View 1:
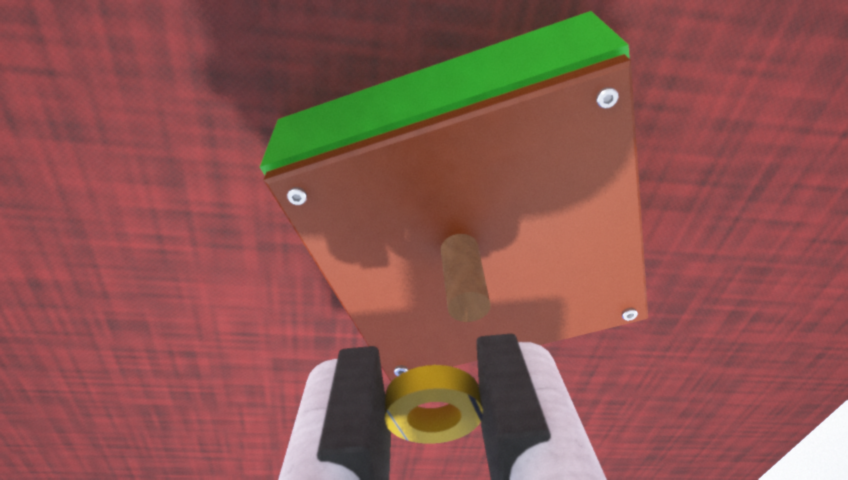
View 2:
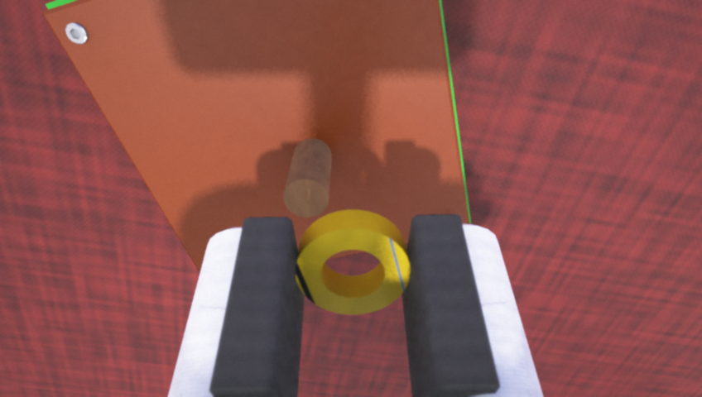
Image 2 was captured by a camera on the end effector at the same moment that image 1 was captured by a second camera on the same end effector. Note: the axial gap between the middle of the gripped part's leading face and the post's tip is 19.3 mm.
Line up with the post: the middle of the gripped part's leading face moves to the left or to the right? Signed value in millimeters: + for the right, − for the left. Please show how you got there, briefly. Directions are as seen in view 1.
Leading end at x=432, y=393, post at x=469, y=307
Gap along the axis ≈ 19.3 mm
Pushed straight on, it lands at x=426, y=316
Its miss has a component of 43.5 px to the left
Scale that way ≈ 4.64 px/mm
Offset = 43.5 / 4.64 = 9.4 mm
Answer: 9.4

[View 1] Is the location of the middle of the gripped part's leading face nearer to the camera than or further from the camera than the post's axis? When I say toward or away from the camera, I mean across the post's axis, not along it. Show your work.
View 1: leading end at x=432, y=393, post at x=469, y=307
View 2: leading end at x=352, y=253, post at x=306, y=198
Let g be the gap along the axis, d the offset away from view 1's camera, and s the offset to the right in view 1
s ≈ -9.4 mm
In view 1 it looks 14.6 mm out along the axis: 0.73 g + 0.68 d + 0.04 s = 14.6
In view 2 it looks 7.6 mm out along the axis: 0.54 g - 0.82 d + 0.2 s = 7.6
Solving: g = 19.4 mm, d = 1.2 mm
Answer: Further
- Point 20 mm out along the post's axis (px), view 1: x=482, y=386
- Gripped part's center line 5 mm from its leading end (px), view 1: x=434, y=417
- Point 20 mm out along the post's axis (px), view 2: x=295, y=263
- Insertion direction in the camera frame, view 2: [-0.01, -0.53, 0.85]
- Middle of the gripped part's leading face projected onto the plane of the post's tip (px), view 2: x=351, y=191
